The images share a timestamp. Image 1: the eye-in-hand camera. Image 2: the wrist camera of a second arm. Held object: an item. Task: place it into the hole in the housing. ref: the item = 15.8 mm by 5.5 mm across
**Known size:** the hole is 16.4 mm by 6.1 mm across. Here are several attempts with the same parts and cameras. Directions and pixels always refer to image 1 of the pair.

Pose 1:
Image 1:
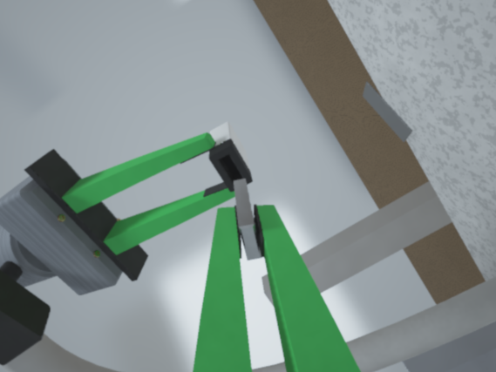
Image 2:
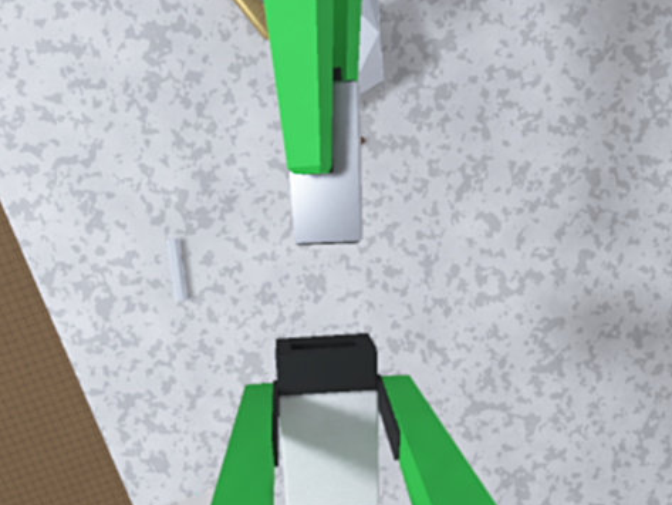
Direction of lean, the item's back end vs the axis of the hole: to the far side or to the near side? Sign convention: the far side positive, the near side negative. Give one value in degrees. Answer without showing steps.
0.0
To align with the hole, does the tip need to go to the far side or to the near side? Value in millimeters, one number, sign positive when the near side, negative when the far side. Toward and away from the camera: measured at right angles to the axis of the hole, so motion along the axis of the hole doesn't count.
1.0
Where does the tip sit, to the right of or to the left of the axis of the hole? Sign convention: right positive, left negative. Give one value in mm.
4.1

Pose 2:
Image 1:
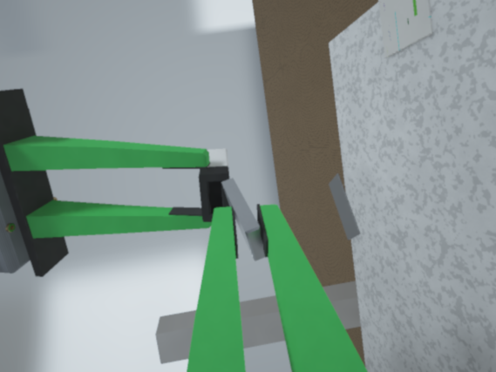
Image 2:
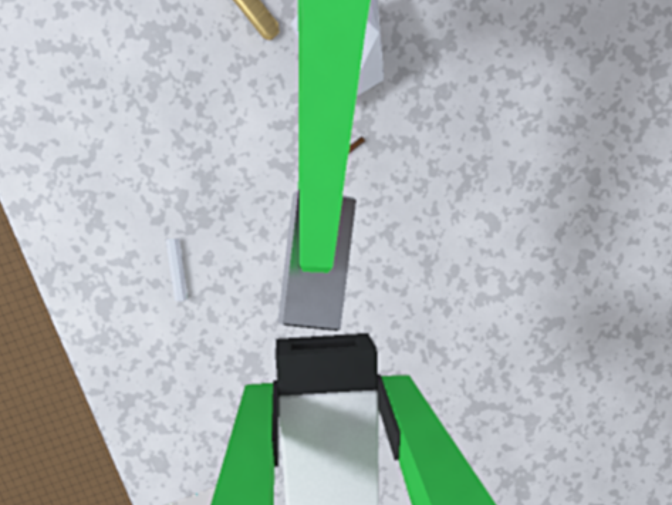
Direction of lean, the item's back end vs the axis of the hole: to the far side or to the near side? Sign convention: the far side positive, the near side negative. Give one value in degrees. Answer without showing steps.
10.2
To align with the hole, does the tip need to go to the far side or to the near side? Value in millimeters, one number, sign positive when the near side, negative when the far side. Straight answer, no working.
-3.5
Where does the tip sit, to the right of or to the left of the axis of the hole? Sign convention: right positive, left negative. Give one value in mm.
7.4

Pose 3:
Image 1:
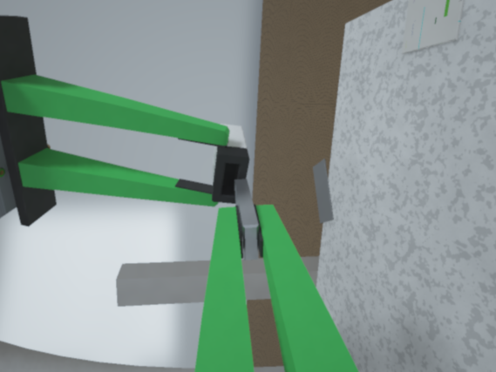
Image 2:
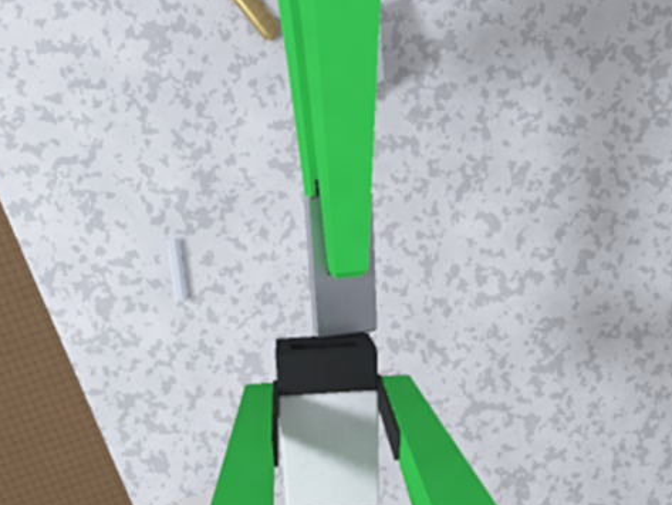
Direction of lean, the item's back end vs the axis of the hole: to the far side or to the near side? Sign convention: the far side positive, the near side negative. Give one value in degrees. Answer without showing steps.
-0.7
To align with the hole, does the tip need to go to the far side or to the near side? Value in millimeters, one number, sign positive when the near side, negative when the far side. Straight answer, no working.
7.2
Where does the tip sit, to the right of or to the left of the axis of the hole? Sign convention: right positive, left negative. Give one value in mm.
4.3
